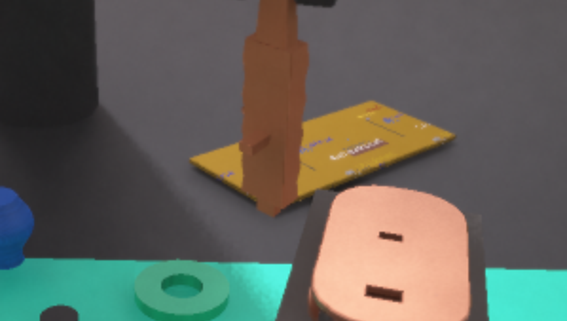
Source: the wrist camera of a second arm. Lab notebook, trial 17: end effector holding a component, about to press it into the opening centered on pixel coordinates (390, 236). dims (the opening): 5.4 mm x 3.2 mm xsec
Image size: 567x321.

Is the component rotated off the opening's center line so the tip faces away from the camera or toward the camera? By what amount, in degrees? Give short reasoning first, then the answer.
If it were straight, the component would be seen about 62° from end-on
It's seen about 54° from end-on
Its upper end leans 62 - 54 = 8° toward the camera, so its tip points away from the camera
Answer: away, 8°
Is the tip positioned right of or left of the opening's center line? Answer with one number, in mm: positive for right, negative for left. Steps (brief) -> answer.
Tip at (268, 211), opening at (390, 236)
Gap along the axis ≈ 2.5 mm
Pushed straight in, it lands at (267, 220)
Its miss has a component of 124.4 px left
Scale that way ≈ 4.43 px/mm
Offset = 124.4 / 4.43 = 28.1 mm
Answer: -28.1
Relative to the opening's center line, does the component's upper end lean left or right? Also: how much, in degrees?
left, 3°
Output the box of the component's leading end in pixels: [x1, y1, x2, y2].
[256, 204, 280, 217]
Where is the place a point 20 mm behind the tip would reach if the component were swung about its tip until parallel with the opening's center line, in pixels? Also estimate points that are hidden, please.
(278, 126)
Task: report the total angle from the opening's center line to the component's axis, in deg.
8°
